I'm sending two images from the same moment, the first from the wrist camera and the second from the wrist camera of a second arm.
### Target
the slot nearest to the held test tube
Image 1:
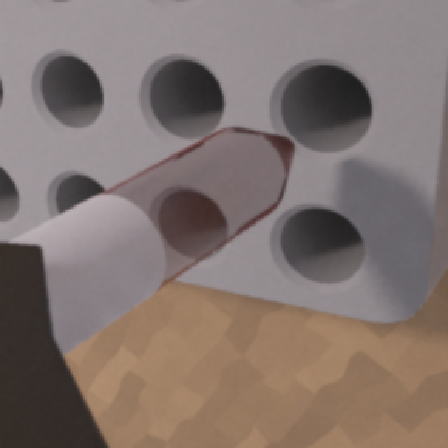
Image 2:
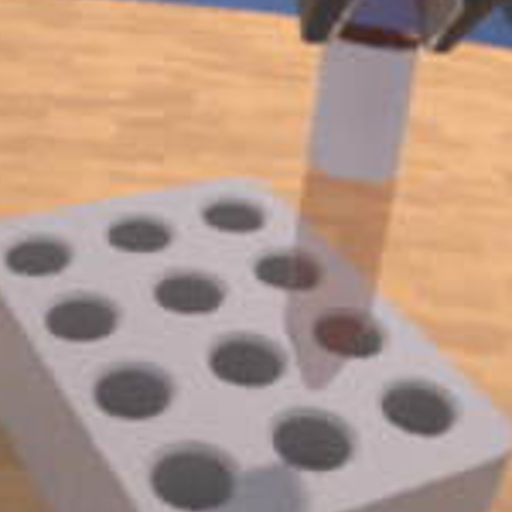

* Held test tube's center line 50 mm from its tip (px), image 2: (345, 203)
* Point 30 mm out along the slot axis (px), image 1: (267, 160)
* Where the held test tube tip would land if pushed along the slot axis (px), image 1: (315, 120)
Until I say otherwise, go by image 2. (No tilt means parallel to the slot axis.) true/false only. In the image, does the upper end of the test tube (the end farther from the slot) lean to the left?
true
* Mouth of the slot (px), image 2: (313, 438)
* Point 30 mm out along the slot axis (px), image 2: (333, 348)
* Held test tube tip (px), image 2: (314, 385)
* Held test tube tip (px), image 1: (284, 147)
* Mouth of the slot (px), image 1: (321, 112)
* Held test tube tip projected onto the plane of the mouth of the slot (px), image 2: (303, 436)
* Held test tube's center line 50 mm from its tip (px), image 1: (150, 229)
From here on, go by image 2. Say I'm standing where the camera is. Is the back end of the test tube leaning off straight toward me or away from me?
Away
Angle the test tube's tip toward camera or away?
away
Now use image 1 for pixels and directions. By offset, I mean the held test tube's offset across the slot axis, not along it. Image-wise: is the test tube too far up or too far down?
Too far down
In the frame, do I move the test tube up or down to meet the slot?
up
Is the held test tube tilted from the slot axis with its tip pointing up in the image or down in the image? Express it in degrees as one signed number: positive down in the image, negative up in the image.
1
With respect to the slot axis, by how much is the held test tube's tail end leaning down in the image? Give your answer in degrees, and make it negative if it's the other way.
-1
